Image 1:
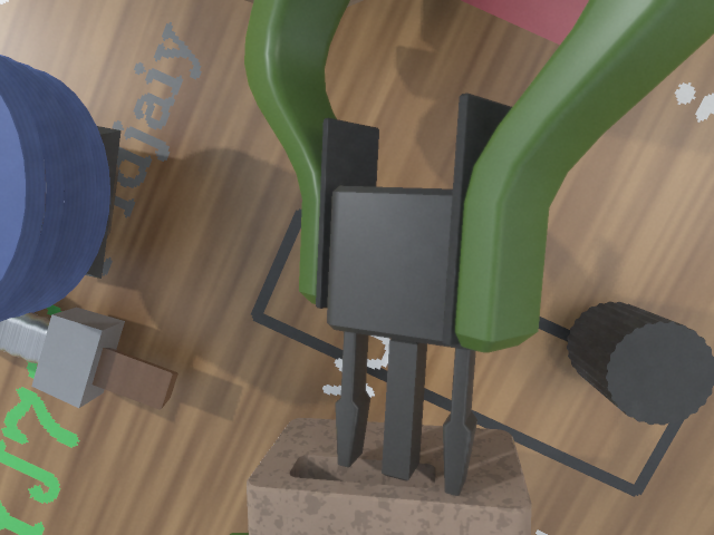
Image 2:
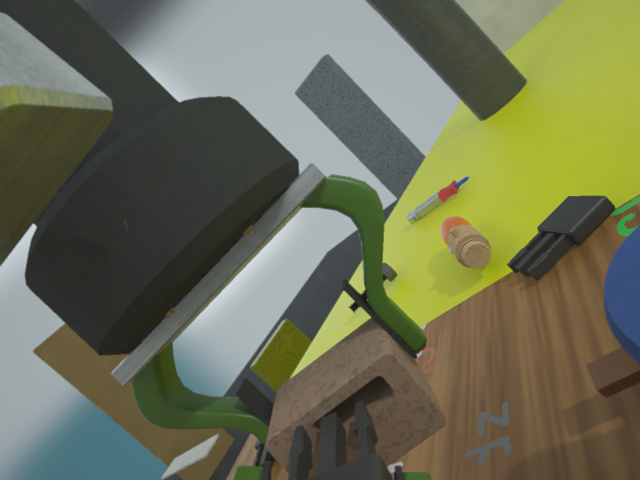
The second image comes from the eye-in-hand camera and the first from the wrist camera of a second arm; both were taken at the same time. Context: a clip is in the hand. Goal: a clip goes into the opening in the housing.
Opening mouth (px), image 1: (362, 470)
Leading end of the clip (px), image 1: (400, 471)
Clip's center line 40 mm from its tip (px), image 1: (416, 224)
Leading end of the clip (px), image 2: (333, 423)
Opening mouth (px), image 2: (353, 409)
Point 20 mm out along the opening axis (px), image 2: (359, 456)
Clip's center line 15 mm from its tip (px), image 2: (332, 461)
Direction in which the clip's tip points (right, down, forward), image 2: [0.04, -0.22, 0.98]
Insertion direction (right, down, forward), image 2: [0.01, -0.16, 0.99]
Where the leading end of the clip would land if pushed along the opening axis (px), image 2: (333, 421)
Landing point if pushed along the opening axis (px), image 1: (400, 475)

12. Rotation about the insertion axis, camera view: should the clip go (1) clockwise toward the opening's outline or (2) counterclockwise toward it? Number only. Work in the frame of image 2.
2

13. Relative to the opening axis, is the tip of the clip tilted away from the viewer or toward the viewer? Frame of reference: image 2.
Toward

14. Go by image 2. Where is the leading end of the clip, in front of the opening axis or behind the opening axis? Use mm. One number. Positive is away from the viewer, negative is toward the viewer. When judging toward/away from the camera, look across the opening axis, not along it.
3.0

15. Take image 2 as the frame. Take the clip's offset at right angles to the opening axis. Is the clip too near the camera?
No

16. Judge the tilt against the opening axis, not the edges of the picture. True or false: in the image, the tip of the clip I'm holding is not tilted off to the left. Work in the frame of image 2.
True

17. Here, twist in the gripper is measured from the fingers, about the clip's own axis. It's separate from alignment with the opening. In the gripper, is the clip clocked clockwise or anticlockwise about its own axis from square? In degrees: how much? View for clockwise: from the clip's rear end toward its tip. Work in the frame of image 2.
Anticlockwise, 26 degrees

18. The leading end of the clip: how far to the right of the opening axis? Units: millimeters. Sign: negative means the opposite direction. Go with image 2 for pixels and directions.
-5.7

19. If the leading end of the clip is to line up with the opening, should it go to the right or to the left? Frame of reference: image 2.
Right
